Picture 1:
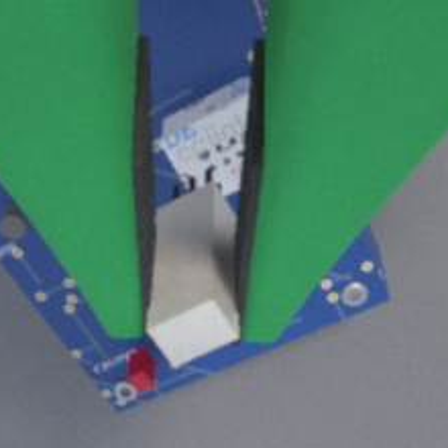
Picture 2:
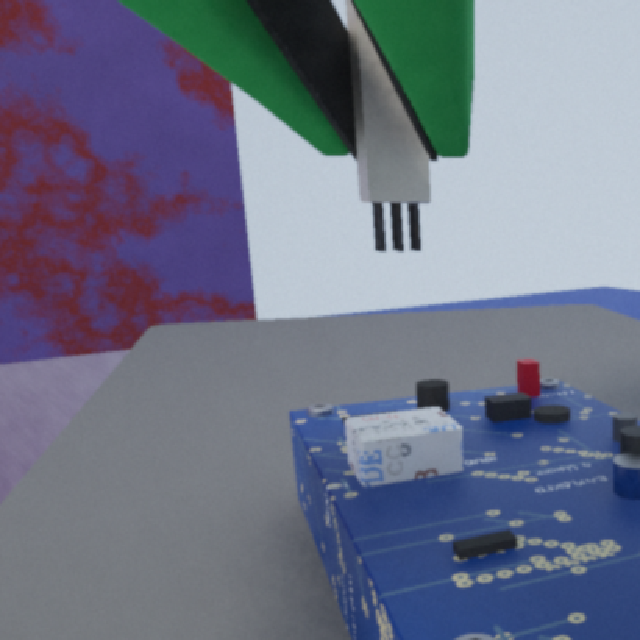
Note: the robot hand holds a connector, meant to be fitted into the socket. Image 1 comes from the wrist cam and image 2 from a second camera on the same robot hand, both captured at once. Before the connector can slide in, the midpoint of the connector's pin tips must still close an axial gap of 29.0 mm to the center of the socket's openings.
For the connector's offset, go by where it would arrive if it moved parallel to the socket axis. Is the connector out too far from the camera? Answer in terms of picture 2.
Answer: No
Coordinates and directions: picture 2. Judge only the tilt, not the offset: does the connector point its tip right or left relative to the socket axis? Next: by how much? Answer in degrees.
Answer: 0°
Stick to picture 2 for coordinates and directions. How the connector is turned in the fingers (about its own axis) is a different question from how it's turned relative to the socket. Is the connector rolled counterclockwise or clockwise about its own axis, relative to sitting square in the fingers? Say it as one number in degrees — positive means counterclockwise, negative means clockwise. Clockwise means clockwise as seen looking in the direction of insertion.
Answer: 32
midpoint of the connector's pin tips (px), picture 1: (197, 186)
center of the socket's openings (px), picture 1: (222, 155)
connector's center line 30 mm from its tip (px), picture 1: (193, 313)
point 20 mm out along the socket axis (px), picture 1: (223, 217)
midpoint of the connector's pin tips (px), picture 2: (398, 251)
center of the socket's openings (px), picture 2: (402, 421)
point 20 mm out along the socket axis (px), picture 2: (394, 302)
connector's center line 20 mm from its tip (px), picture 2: (389, 106)
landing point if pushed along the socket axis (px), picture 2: (410, 439)
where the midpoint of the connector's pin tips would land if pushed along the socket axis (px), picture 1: (200, 96)
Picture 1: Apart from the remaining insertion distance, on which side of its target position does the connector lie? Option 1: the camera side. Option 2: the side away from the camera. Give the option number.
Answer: 1
